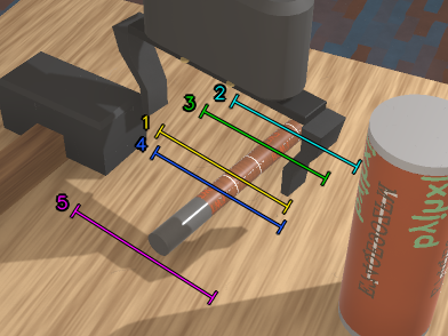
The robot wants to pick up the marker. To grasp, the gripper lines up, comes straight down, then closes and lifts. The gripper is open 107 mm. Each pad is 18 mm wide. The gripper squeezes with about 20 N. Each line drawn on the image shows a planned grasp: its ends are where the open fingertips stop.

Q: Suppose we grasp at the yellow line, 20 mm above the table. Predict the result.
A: The fingers miss it, and close on air.
